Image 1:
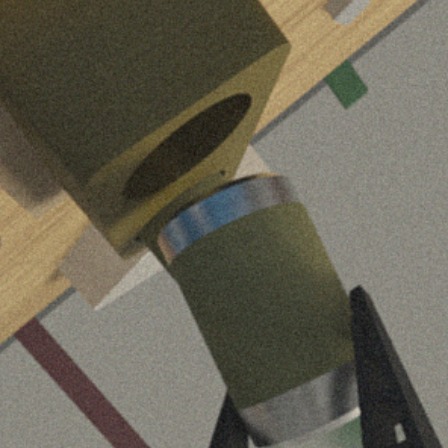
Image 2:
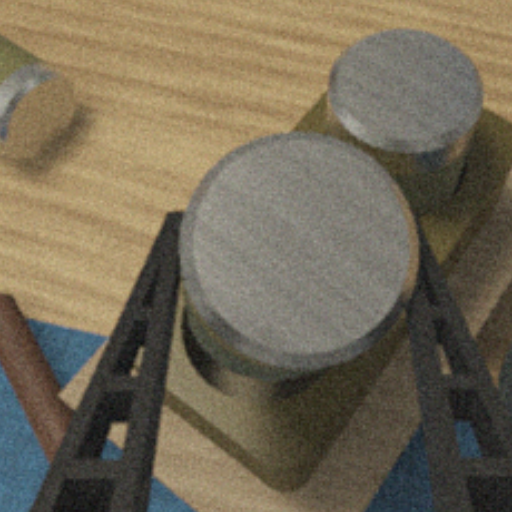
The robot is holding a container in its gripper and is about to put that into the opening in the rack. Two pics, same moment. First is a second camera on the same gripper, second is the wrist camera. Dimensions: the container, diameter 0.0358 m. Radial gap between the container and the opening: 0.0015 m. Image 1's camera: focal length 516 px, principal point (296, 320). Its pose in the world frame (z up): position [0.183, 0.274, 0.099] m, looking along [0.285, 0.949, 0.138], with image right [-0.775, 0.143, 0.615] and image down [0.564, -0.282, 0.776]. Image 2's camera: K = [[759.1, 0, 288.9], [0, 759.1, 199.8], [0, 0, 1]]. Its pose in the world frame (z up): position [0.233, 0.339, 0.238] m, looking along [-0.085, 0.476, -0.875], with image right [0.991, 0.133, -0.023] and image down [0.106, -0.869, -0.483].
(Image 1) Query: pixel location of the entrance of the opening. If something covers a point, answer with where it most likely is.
(188, 149)
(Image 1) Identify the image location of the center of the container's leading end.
(223, 206)
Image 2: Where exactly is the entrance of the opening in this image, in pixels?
(262, 320)
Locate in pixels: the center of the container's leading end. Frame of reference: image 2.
(267, 296)
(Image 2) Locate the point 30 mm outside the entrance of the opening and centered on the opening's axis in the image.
(254, 269)
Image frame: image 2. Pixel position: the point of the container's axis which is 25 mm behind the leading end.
(279, 278)
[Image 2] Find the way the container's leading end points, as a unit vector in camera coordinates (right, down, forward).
[-0.12, 0.26, 0.96]
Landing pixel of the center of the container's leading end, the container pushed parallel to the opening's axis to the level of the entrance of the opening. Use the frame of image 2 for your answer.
(270, 321)
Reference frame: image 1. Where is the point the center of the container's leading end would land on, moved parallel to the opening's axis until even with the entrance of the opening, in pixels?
(182, 155)
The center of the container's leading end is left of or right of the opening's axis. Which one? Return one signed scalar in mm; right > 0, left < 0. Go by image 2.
1.9
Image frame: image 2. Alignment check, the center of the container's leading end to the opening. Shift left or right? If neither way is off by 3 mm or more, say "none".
none
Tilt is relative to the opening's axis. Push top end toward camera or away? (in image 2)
away
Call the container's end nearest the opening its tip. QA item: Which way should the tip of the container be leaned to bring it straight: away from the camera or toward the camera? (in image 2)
The tip should be leaned 15° toward the camera.
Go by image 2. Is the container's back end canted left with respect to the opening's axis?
No
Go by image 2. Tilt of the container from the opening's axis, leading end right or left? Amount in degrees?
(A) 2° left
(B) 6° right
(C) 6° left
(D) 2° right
C
